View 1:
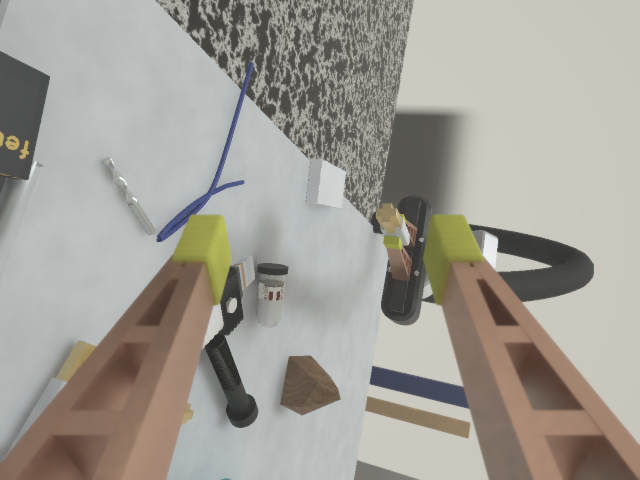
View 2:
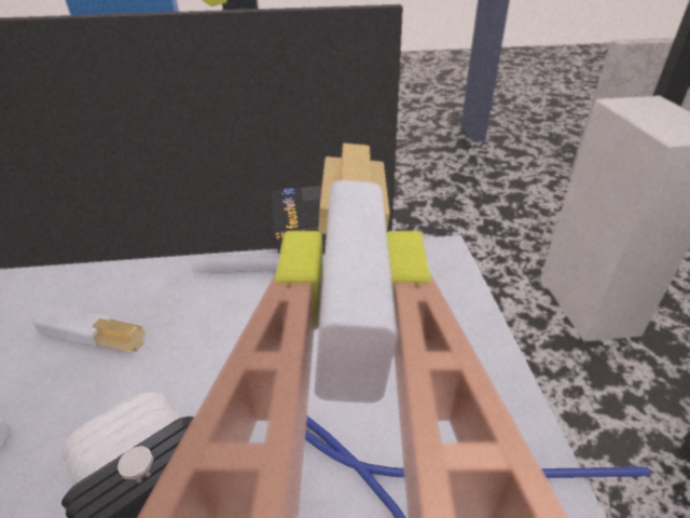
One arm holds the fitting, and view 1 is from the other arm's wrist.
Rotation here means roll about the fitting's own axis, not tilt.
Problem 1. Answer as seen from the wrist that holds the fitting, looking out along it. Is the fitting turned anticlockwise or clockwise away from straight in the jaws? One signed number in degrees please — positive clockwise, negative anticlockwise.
6
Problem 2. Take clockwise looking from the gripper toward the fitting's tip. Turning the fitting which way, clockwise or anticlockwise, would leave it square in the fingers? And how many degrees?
anticlockwise, 6°
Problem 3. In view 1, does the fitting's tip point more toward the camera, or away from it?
toward
